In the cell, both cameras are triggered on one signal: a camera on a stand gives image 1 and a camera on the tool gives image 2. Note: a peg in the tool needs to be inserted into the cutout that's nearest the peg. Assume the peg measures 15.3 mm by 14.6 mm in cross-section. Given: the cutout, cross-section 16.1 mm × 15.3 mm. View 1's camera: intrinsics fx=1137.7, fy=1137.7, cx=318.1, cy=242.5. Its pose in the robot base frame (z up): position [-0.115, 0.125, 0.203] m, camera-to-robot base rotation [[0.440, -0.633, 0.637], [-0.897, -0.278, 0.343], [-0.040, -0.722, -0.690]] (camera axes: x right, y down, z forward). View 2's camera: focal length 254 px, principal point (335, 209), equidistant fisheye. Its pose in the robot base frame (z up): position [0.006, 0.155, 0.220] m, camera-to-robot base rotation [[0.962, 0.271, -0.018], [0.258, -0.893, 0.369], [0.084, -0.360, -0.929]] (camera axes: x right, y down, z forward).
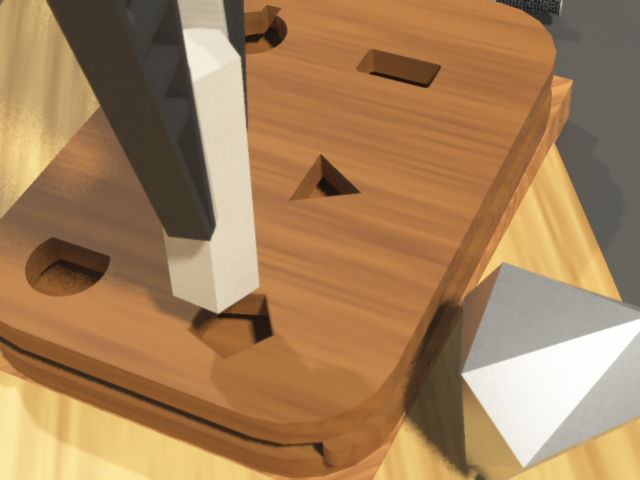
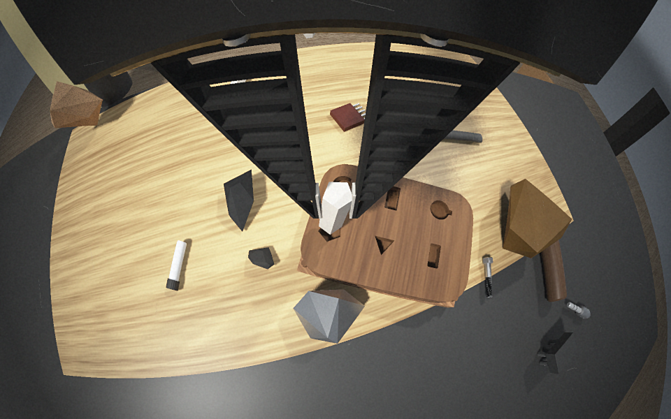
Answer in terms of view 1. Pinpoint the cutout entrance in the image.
(232, 320)
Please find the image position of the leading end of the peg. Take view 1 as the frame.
(215, 281)
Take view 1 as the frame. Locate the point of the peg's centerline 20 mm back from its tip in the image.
(205, 196)
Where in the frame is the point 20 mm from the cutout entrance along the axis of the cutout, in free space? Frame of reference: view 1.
(217, 249)
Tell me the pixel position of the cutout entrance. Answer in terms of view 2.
(330, 230)
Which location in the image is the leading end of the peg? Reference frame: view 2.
(330, 223)
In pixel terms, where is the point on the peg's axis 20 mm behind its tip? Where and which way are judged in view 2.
(333, 213)
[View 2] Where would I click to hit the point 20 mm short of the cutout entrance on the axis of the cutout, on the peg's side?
(329, 220)
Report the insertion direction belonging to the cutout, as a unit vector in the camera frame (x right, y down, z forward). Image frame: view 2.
[-0.01, 0.38, 0.92]
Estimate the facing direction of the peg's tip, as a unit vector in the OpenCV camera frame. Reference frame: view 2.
[-0.10, 0.35, 0.93]
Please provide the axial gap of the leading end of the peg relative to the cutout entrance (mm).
10.9
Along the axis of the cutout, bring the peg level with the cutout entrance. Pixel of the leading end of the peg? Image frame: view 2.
(330, 228)
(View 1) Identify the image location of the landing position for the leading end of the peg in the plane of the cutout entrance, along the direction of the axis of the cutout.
(224, 318)
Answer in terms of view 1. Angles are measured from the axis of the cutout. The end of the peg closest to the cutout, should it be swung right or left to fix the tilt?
It should be swung right.
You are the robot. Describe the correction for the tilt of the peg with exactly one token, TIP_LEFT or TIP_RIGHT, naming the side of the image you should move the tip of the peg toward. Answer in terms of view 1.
TIP_RIGHT
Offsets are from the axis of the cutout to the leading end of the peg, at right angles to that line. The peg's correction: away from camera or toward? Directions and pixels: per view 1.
Toward the camera.
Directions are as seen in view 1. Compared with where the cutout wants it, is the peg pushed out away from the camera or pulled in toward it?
Pushed out
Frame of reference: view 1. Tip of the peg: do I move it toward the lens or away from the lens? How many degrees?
Away from the lens, 4°
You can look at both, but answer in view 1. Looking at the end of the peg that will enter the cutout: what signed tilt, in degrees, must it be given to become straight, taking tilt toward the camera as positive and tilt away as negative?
-4°
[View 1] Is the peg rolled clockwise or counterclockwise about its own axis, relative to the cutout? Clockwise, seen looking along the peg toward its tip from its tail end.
Counterclockwise
